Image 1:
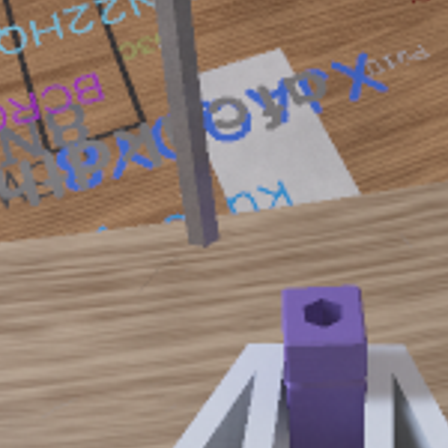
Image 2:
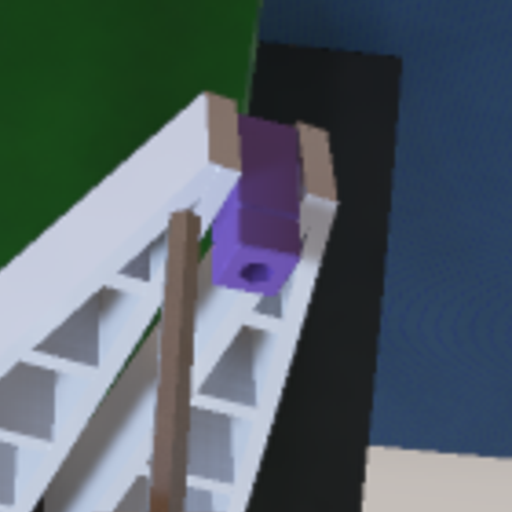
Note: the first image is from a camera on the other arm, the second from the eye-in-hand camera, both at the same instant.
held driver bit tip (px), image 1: (203, 237)
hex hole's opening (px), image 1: (323, 313)
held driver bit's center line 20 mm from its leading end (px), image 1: (184, 96)
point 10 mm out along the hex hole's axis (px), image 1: (321, 245)
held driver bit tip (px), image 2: (184, 218)
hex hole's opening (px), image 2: (256, 273)
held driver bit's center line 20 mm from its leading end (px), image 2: (175, 357)
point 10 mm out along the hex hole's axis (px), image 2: (257, 336)
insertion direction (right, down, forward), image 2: [0.00, -0.72, 0.69]
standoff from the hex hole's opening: 2.6 mm
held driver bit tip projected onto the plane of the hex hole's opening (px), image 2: (185, 201)
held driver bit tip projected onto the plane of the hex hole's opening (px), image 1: (205, 254)

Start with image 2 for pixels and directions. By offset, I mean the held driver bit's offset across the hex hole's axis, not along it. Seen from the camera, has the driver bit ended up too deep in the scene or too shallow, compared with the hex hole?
Too shallow

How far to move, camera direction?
15.2 mm away from the camera.

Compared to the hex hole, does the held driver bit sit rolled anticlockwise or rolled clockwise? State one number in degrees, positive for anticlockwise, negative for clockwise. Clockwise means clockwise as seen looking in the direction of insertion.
+9

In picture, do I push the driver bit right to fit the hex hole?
Yes

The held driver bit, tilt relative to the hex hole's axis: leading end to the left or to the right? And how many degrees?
2 degrees right

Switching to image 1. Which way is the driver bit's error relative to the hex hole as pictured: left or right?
Left
